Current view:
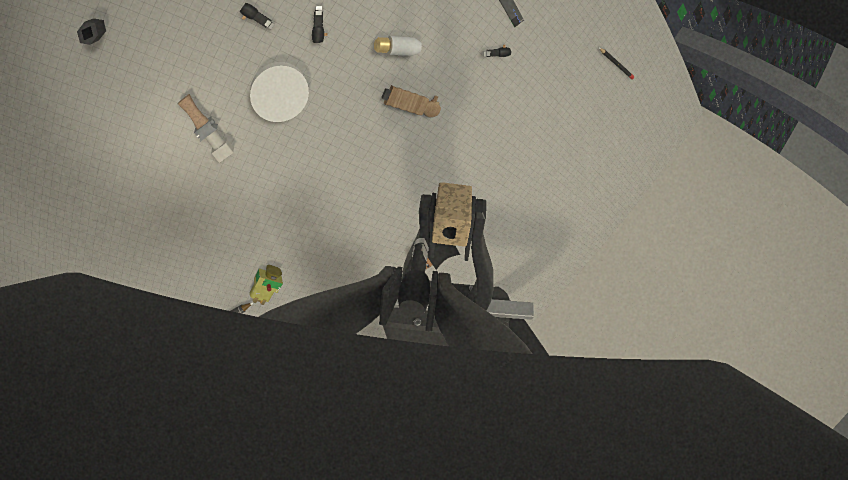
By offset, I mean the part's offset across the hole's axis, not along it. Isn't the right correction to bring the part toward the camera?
Yes
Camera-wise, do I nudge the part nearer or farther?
nearer
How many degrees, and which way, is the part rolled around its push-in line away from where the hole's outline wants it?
22.9° counterclockwise.
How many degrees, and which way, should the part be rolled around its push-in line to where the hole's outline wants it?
22.9° clockwise.
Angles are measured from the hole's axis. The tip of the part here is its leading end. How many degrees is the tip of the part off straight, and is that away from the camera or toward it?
5.1°, away from the camera
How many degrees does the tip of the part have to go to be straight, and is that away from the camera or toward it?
5.1°, toward the camera
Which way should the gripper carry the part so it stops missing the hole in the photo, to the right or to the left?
It should carry it to the right.
